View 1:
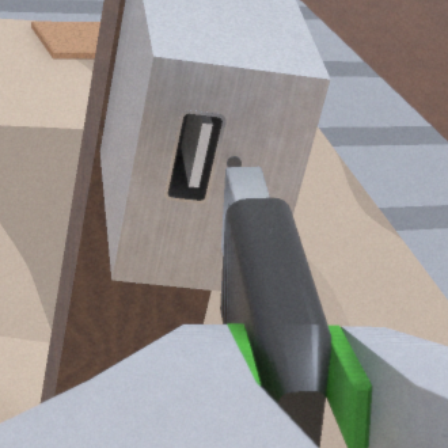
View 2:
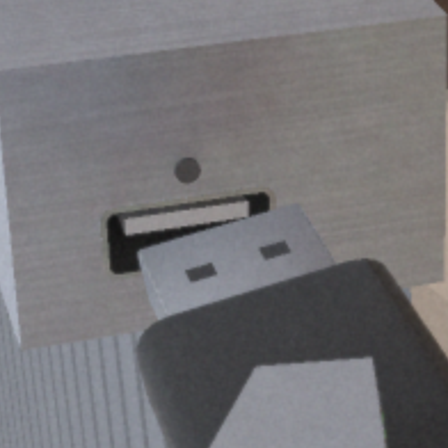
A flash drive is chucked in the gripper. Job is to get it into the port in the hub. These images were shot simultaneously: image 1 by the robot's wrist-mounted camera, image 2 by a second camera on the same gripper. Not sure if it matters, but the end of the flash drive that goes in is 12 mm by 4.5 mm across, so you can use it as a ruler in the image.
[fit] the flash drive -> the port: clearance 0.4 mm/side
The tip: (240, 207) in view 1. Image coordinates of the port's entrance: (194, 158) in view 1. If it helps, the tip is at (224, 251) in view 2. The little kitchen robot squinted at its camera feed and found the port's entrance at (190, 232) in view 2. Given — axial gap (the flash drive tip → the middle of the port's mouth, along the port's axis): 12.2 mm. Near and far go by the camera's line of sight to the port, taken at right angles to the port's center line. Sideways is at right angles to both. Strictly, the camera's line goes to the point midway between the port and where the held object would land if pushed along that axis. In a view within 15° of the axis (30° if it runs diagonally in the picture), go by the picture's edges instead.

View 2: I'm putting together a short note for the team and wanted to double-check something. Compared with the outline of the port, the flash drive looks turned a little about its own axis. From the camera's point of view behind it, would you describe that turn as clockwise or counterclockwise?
Counterclockwise

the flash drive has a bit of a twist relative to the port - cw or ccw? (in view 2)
ccw

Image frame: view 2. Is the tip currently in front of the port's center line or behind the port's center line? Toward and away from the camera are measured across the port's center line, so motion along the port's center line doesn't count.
In front
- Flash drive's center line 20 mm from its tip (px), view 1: (264, 298)
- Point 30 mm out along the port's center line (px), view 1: (221, 284)
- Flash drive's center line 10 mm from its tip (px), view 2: (260, 318)
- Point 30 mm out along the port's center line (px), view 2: (296, 436)
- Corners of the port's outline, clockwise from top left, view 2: (105, 214), (269, 190), (271, 250), (110, 275)
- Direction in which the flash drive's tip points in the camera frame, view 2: [-0.33, -0.44, 0.83]
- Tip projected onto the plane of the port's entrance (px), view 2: (184, 179)
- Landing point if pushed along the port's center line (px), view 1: (228, 160)
